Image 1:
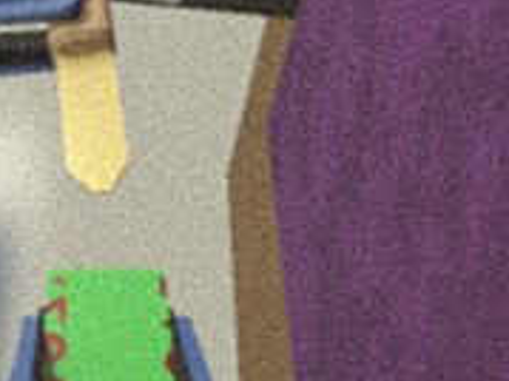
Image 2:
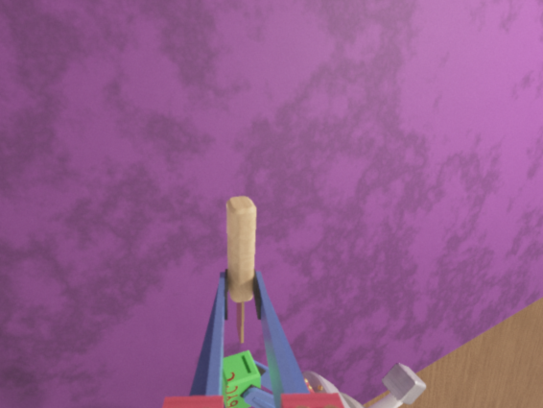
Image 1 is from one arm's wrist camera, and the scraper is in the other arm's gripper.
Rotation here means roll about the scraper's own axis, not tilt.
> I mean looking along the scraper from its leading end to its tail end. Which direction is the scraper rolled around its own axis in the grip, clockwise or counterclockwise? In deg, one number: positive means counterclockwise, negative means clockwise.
-11.5

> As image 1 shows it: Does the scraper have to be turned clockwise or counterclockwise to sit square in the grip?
Counterclockwise
